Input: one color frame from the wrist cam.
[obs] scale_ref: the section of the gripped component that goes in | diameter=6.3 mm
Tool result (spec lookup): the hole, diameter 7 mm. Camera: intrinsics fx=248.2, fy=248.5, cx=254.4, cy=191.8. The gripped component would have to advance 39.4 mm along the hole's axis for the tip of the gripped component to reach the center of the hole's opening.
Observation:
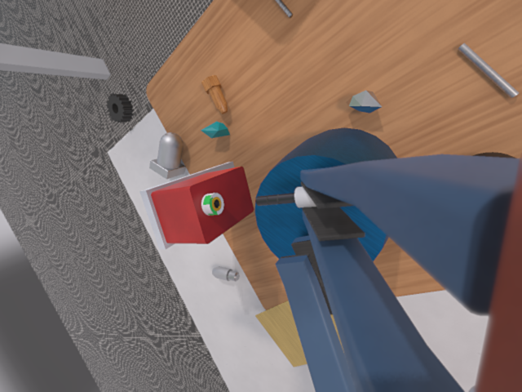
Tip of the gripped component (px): [257, 201]
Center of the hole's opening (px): [216, 203]
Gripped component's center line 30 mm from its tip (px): [298, 197]
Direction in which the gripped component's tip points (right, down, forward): [-0.84, 0.10, 0.53]
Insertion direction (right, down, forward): [-0.84, 0.10, 0.53]
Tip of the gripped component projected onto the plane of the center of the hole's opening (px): [213, 205]
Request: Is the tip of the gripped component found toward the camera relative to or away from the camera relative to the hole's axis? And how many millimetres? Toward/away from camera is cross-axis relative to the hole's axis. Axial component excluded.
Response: Toward, 4.3 mm
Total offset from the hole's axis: 4.4 mm
